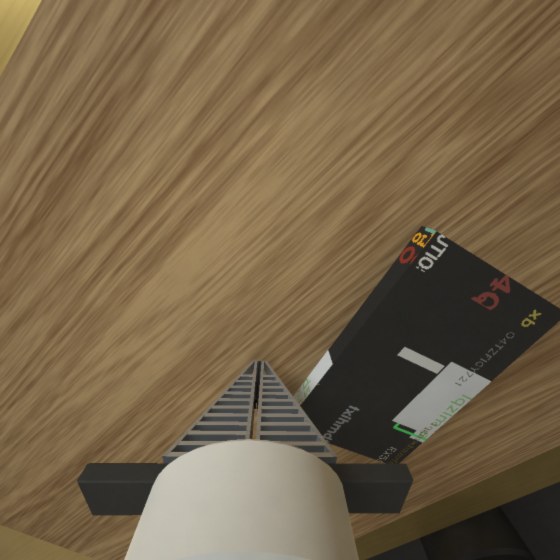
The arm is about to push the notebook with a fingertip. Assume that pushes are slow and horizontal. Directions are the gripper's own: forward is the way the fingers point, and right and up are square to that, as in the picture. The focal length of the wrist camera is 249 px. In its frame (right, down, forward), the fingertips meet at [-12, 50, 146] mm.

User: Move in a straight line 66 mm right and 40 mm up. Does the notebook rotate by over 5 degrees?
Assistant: Yes

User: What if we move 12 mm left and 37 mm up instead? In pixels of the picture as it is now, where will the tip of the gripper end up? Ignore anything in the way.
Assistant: [238, 309]

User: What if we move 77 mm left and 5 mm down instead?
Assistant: [127, 369]

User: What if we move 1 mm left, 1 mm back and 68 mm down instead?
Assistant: [257, 443]
